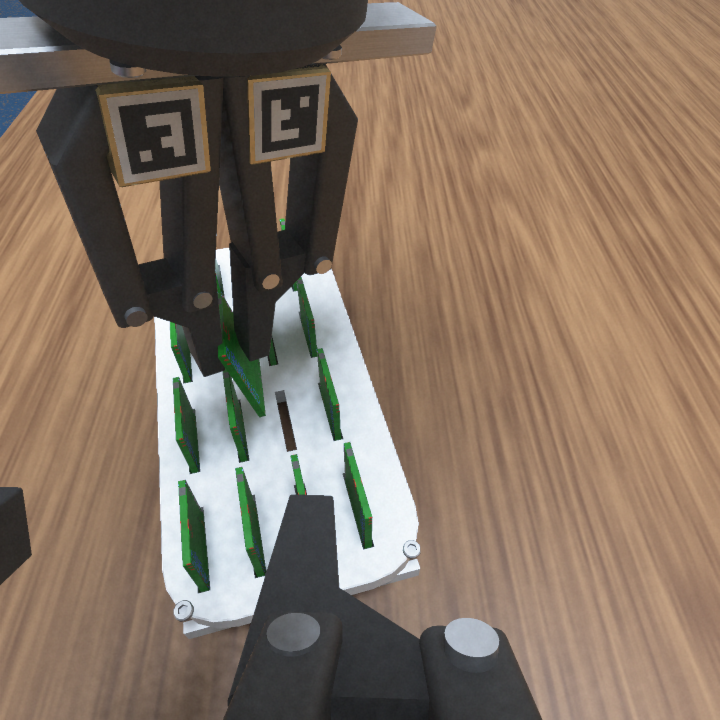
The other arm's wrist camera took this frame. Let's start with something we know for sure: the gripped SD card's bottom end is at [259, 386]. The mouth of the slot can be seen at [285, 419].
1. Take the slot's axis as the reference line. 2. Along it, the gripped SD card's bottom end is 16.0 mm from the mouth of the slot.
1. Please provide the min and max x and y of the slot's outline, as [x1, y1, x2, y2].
[274, 389, 297, 452]
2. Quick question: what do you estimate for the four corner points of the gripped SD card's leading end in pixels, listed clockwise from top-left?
[253, 358], [259, 356], [266, 416], [259, 418]
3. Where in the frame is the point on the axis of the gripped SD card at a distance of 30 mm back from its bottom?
[222, 327]
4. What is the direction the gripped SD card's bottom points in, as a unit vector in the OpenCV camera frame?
[0.20, 0.58, 0.79]
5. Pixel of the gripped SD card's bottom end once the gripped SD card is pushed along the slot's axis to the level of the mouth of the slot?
[266, 414]
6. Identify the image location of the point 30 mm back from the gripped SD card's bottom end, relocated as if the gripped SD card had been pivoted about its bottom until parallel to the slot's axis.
[243, 321]
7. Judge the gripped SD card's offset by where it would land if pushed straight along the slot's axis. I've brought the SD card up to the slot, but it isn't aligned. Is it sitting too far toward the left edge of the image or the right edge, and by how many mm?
The left edge, 6.0 mm
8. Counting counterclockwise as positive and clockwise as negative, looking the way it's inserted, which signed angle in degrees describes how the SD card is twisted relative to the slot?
-3°
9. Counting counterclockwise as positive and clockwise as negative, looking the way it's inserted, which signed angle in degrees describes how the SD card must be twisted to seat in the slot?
3°
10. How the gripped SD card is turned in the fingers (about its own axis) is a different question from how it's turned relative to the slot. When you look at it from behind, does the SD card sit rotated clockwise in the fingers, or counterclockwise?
clockwise
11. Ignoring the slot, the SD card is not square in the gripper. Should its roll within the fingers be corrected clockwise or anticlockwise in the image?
Anticlockwise
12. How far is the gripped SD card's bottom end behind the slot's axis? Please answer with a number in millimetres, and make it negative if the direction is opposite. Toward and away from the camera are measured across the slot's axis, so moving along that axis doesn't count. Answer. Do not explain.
+4.0
